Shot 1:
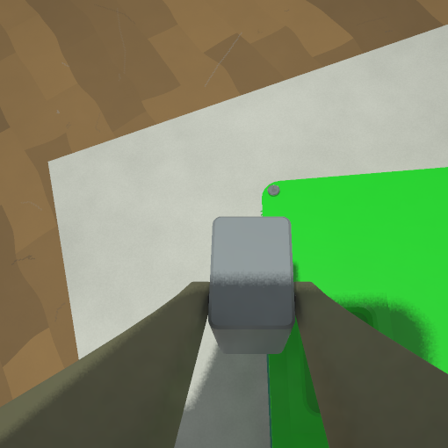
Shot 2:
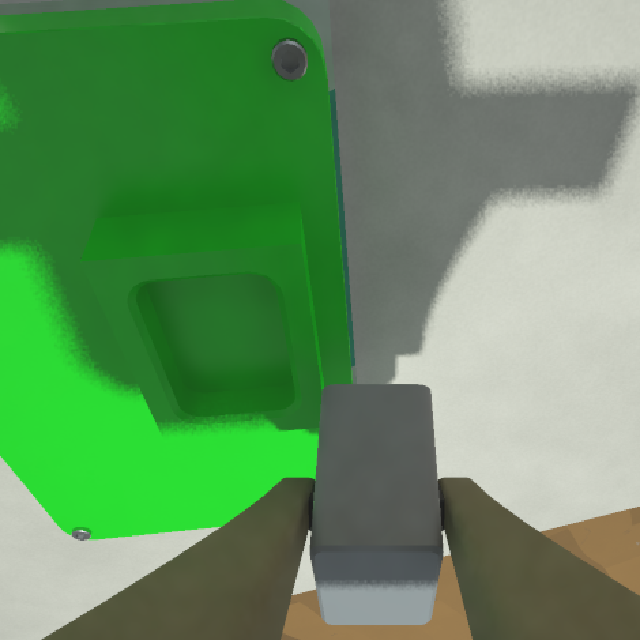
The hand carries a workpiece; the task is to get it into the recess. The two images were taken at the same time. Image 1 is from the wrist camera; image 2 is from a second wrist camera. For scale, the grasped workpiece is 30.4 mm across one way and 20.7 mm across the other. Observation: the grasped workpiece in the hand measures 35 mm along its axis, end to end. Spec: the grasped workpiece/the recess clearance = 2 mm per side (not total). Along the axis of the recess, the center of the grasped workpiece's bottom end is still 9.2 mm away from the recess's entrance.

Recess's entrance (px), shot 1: (340, 357)
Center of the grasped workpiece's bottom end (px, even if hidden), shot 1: (251, 308)
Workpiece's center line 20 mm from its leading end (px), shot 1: (251, 288)
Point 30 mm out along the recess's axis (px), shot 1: (353, 341)
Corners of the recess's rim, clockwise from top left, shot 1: (299, 308), (371, 305), (386, 411), (307, 413)
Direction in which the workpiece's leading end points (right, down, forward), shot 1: [0.00, 0.39, 0.92]
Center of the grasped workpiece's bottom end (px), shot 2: (376, 433)
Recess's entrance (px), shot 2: (223, 357)
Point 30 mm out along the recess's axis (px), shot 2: (212, 481)
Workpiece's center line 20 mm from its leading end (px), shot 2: (376, 516)
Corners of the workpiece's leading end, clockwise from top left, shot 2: (325, 384), (427, 384), (418, 473), (334, 473)
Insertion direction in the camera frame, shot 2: [-0.10, -0.77, 0.63]
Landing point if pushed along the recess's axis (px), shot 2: (372, 401)
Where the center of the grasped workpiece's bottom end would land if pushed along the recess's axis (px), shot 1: (254, 314)
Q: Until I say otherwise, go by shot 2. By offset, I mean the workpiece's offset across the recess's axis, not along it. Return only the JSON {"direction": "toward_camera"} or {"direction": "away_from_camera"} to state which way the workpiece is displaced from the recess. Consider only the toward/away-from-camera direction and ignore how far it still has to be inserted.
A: {"direction": "away_from_camera"}
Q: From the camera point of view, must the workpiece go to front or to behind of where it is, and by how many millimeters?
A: To front, 13.1 mm
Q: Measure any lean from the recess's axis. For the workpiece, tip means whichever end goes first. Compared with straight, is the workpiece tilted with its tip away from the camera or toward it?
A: It's tilted with its tip toward the camera.
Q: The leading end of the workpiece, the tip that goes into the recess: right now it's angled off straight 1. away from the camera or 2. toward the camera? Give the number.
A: 2
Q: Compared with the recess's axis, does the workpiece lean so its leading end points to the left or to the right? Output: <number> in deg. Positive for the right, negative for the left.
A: 6
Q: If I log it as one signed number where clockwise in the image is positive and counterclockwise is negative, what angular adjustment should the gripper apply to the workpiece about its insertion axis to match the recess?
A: -2°
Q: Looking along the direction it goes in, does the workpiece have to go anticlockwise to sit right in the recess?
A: Yes
